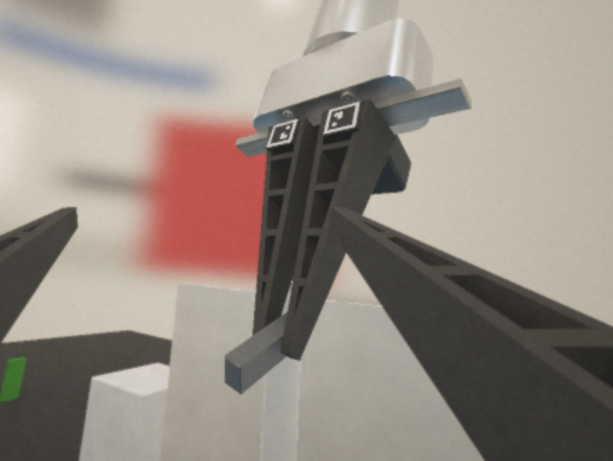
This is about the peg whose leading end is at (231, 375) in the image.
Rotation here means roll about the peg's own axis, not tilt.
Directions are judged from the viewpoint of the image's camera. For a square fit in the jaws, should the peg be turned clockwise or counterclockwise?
counterclockwise

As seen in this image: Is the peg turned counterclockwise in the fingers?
no

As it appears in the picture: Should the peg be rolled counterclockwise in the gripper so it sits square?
yes
